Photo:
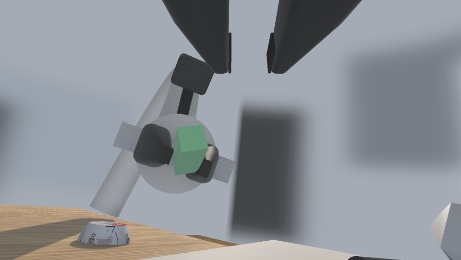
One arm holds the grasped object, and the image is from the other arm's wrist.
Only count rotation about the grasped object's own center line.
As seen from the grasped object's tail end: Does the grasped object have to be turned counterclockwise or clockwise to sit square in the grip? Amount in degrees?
counterclockwise, 26 deg
